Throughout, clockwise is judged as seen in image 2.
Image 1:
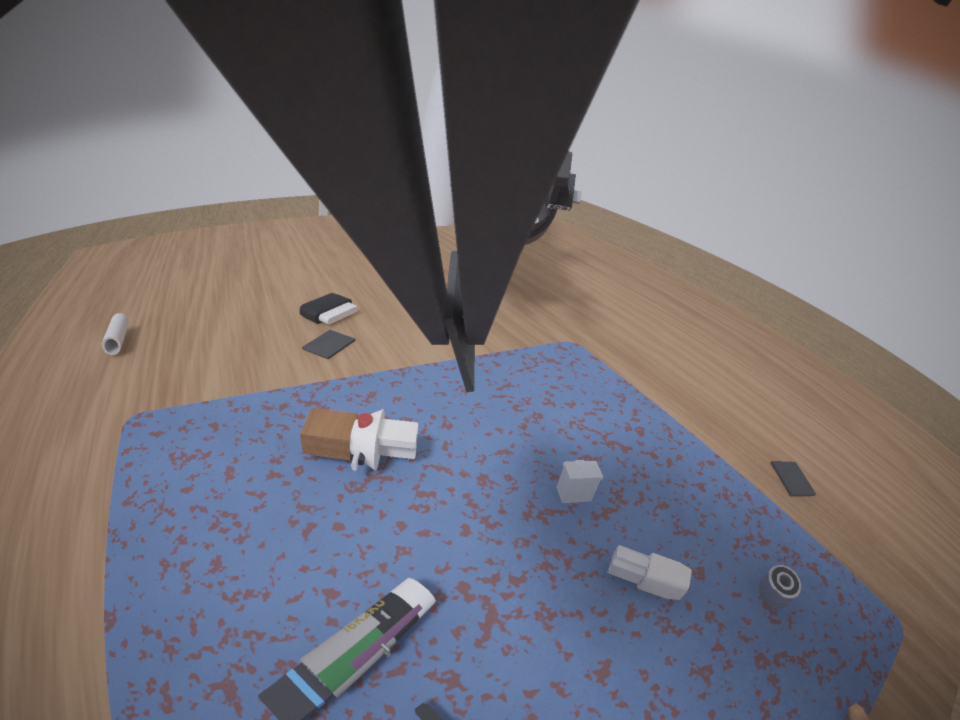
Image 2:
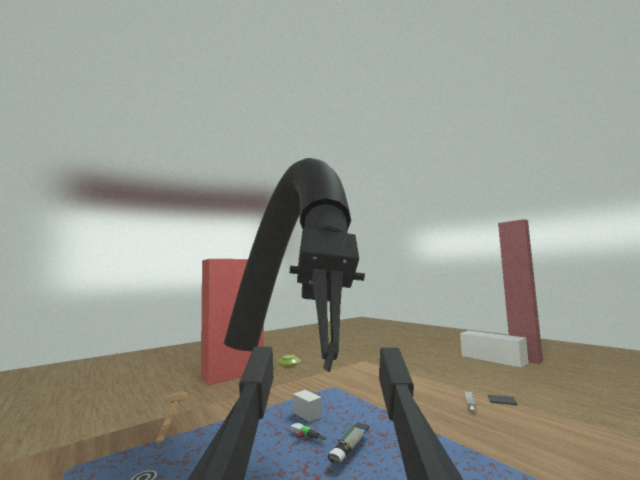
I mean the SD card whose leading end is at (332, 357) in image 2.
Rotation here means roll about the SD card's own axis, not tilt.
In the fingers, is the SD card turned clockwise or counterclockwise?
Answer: Clockwise
